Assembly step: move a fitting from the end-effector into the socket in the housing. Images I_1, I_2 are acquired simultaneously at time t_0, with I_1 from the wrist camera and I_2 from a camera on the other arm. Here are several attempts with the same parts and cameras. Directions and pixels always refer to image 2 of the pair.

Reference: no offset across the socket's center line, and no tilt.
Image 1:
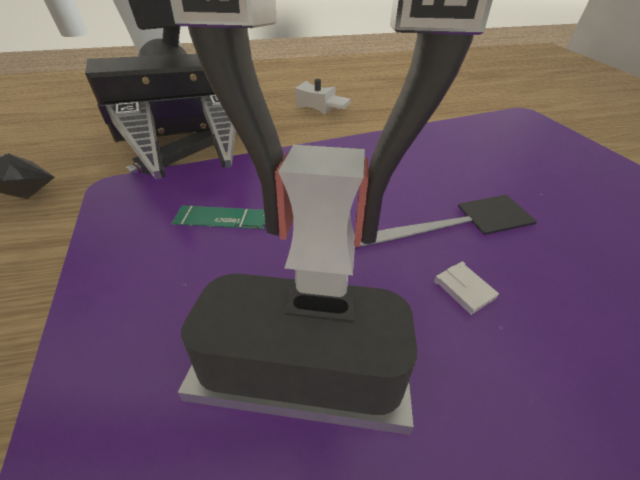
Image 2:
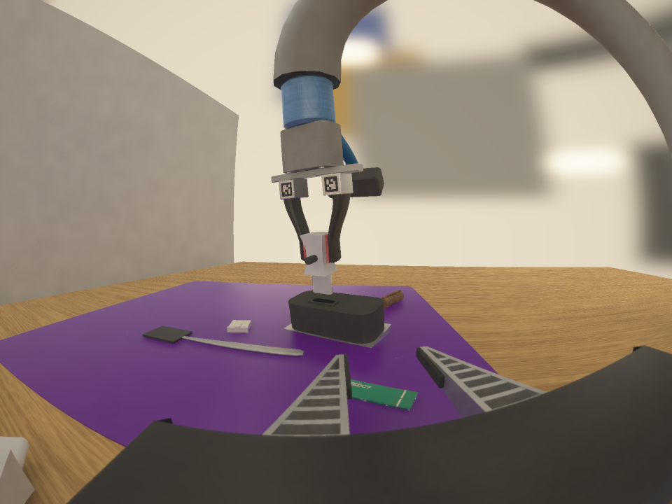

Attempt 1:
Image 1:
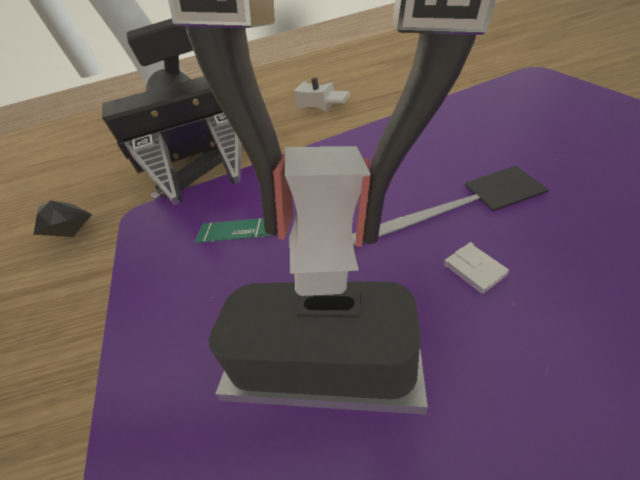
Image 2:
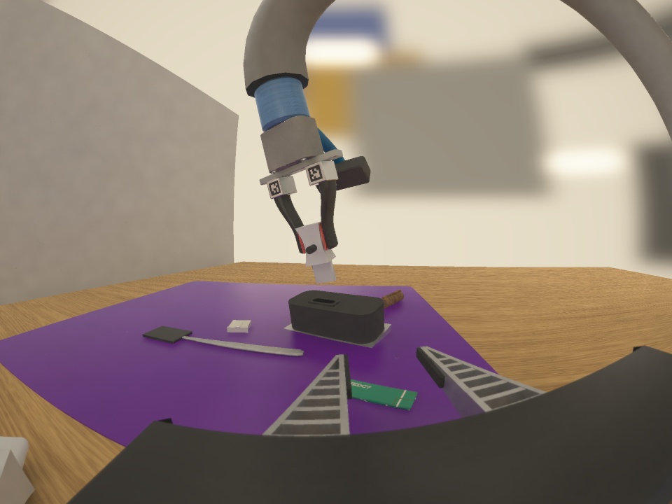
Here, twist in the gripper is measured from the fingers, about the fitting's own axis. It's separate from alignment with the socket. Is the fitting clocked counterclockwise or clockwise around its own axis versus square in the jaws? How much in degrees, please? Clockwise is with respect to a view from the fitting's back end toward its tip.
13 degrees counterclockwise

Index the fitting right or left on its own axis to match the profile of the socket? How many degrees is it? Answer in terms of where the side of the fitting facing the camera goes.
13 degrees left
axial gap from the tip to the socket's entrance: 17 mm

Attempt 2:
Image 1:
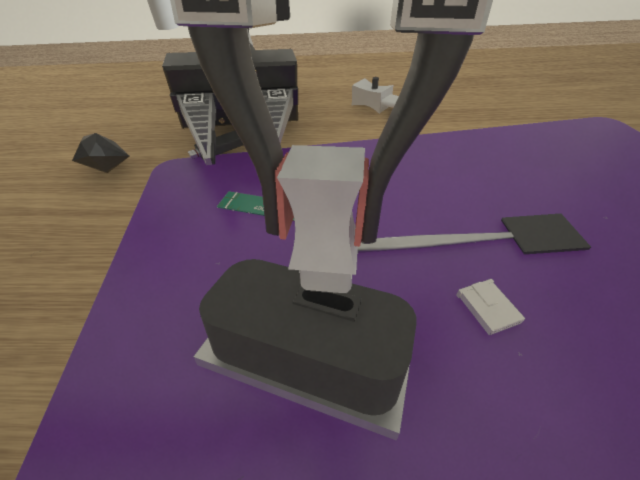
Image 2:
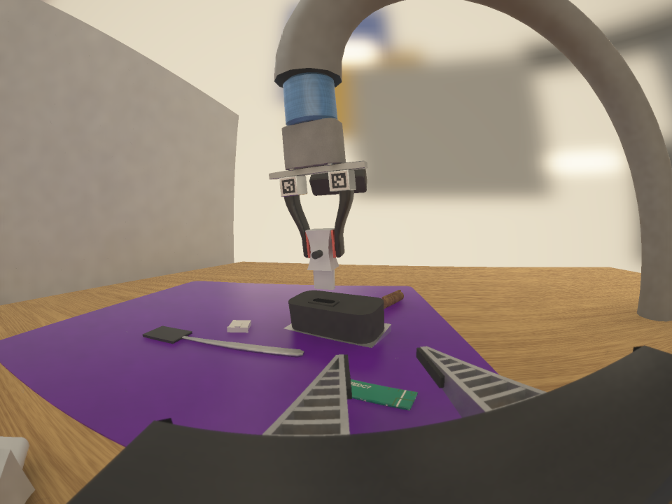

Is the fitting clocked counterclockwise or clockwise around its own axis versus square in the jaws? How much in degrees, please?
0 degrees

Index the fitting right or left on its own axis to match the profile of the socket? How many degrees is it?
12 degrees left
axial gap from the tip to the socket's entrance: 11 mm

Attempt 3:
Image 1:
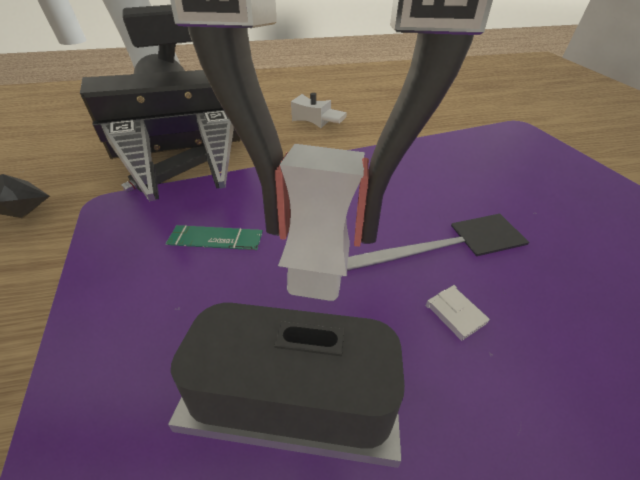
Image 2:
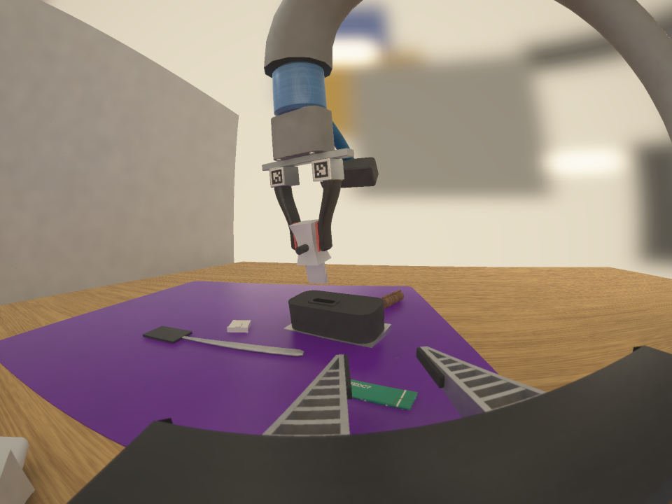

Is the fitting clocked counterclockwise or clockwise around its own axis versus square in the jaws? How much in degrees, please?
0 degrees

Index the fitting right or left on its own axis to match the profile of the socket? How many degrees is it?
0 degrees
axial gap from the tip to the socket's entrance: 20 mm

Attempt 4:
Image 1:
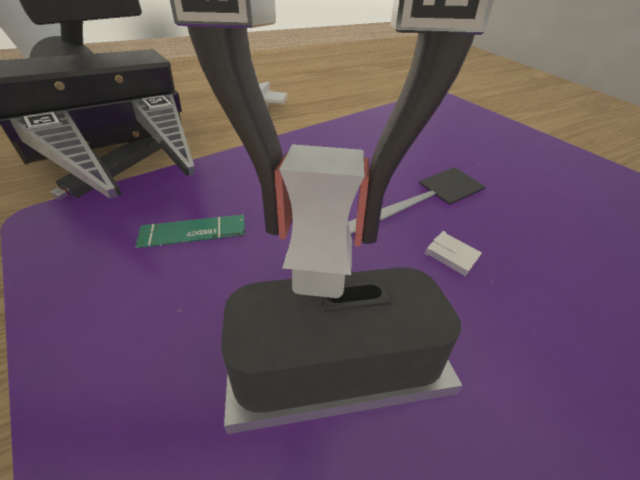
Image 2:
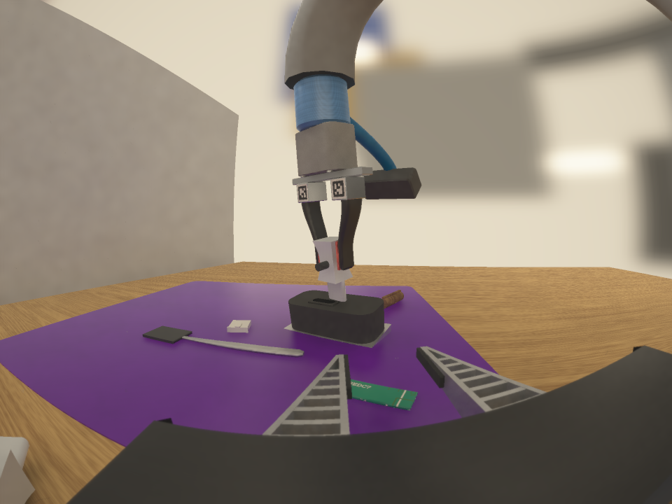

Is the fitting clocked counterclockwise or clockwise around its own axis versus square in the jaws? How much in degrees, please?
2 degrees counterclockwise

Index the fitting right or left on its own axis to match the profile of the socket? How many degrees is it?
15 degrees right
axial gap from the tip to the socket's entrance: 4 mm
